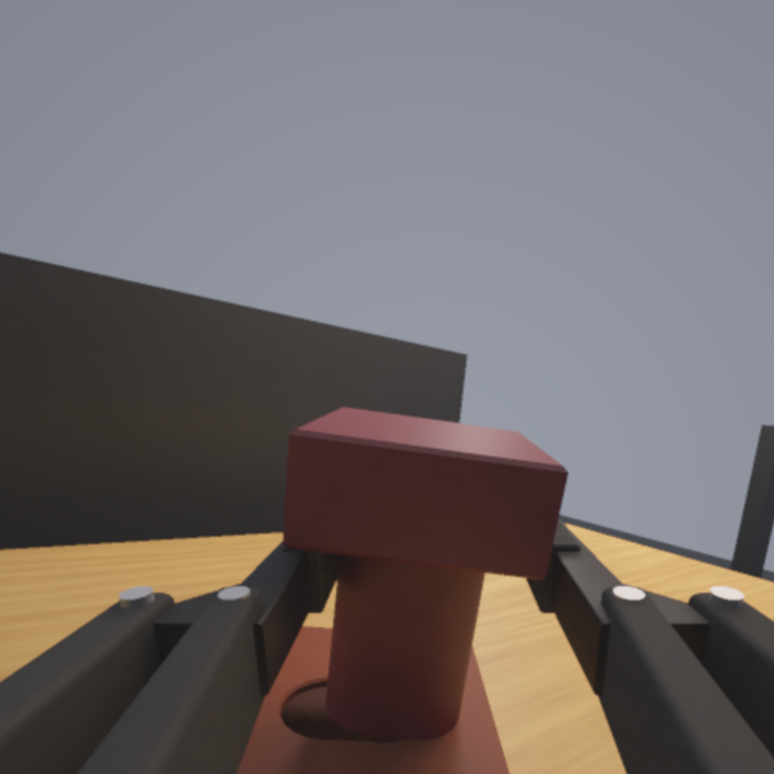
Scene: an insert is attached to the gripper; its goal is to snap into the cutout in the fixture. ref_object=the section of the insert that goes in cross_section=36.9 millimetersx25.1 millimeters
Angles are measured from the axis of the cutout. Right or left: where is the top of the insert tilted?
right

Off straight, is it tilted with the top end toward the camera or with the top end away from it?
Top toward

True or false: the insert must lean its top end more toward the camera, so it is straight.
False

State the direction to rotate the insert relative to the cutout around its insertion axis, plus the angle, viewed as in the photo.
counterclockwise, 2°

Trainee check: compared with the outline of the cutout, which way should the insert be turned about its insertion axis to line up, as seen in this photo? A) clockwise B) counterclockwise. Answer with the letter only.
B
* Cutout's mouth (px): [355, 706]
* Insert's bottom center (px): [393, 703]
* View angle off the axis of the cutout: 57°
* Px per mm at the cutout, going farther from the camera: 2.2
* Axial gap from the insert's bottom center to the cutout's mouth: 2 mm
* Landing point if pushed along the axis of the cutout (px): [392, 709]
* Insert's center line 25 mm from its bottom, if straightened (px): [401, 618]
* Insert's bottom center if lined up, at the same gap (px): [355, 701]
